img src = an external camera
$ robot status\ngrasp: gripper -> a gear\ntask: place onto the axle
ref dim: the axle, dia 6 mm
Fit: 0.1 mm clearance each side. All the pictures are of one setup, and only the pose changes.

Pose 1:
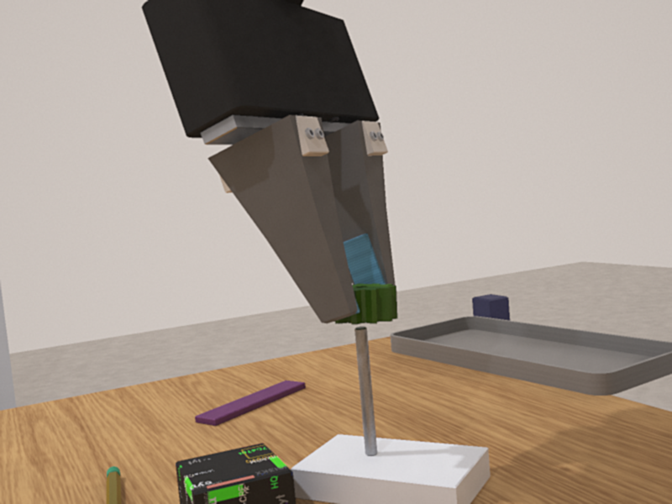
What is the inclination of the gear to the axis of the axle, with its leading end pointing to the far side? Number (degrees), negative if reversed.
-2

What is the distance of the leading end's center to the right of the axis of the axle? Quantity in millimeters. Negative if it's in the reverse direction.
1.3
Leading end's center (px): (362, 319)

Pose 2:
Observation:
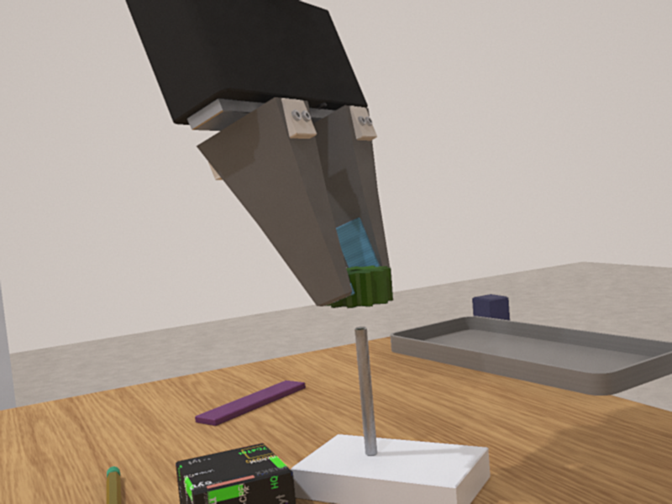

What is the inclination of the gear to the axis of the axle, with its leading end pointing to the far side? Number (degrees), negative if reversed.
0

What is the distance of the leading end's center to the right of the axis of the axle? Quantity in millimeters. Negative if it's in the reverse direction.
0.0
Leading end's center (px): (358, 302)
